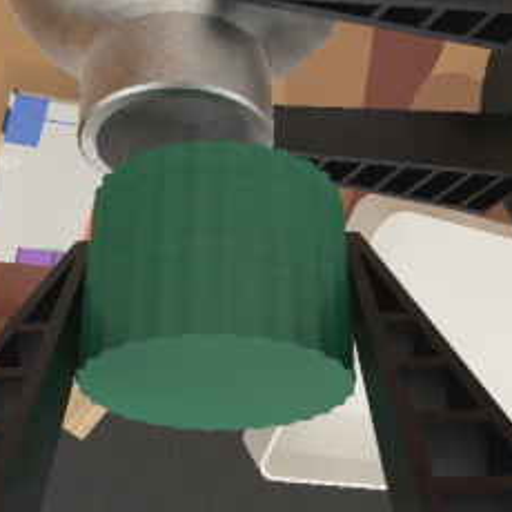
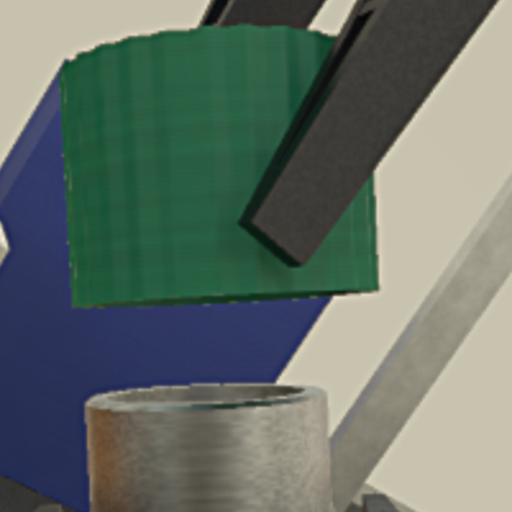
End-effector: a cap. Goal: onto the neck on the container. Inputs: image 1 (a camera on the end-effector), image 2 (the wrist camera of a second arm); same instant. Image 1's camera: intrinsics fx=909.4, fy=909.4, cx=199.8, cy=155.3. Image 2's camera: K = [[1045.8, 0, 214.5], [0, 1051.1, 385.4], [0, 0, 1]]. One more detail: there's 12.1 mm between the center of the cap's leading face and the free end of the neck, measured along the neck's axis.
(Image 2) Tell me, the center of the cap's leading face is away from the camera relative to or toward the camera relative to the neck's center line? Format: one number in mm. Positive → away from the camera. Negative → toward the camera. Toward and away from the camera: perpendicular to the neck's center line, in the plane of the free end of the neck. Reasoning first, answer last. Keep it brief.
Image 2: leading end at [225, 299], neck at [206, 393]
Image 1: leading end at [217, 210], neck at [175, 145]
Let g be the gap along the axis, d the offset away from image 2's camera, and s the offset to the right in image 2
s ≈ 2.9 mm
In image 2 it looks 11.5 mm out along the axis: 1.0 g + 0.08 d = 11.5
In image 1 it looks 6.6 mm across the axis (right is positive): -0.91 d + 0.41 s = 6.6
Solving: g = 12.0 mm, d = -5.9 mm
Answer: -5.9
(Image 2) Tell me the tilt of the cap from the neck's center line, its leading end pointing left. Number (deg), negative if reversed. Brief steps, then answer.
Leading end at [225, 299]
20 mm back along its center line: [217, 137]
If it were straight, that would be at [219, 136]
The difference has a component of 2.0 px left
At about 8.08 px/mm, that's 2.0 / 8.08 = 0.2 mm
Its tail end leans asin(0.2 / 20) = 1° that way, so its leading end points right
Answer: -1
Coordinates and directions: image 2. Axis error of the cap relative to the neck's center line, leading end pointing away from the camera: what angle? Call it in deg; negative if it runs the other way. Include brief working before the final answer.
Leading end at [225, 299]
20 mm back along its center line: [217, 137]
If it were straight, that would be at [219, 136]
The difference has a component of 0.6 px away from the camera
At about 1.3 px/mm, that's 0.6 / 1.3 = 0.5 mm
Its tail end leans asin(0.5 / 20) = 1° that way, so its leading end points toward the camera
Answer: -1
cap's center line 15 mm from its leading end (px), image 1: [216, 299]
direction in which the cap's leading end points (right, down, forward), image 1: [0.02, -0.83, 0.56]
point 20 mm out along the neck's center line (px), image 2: [200, 239]
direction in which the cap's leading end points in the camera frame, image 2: [0.05, 1.00, 0.05]
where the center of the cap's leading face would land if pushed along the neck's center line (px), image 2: [229, 396]
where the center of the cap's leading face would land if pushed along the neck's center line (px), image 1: [216, 145]
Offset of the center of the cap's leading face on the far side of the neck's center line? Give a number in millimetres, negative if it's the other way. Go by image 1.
-0.1
